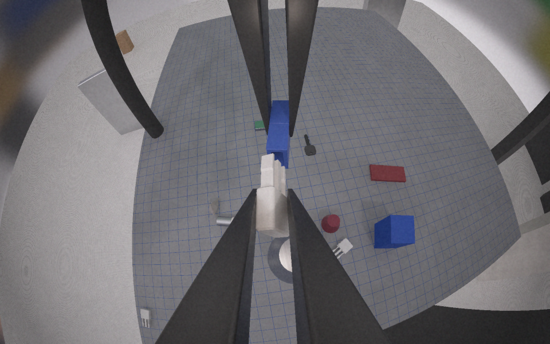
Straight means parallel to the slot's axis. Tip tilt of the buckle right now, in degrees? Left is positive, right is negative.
+5°
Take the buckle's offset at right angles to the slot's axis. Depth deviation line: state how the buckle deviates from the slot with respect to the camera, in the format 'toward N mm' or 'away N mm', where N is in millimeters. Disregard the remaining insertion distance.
toward 15.8 mm
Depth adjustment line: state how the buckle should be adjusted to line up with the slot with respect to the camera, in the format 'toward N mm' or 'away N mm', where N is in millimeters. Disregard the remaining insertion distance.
away 15.8 mm
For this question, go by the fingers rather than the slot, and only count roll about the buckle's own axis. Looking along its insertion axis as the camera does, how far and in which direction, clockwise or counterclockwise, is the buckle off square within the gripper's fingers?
It's 25° counterclockwise off square in the fingers.
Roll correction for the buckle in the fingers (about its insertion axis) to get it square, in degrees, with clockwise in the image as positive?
25°
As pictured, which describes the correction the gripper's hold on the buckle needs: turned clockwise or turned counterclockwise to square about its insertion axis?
It needs to be turned clockwise.
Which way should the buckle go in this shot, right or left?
It should go right.
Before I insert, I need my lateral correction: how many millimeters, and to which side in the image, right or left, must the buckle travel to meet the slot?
2.2 mm, right
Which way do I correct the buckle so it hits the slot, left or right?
right
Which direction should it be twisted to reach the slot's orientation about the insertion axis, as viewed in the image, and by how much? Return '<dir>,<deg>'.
clockwise,20
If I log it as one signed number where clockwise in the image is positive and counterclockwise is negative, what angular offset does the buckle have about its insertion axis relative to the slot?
-20°
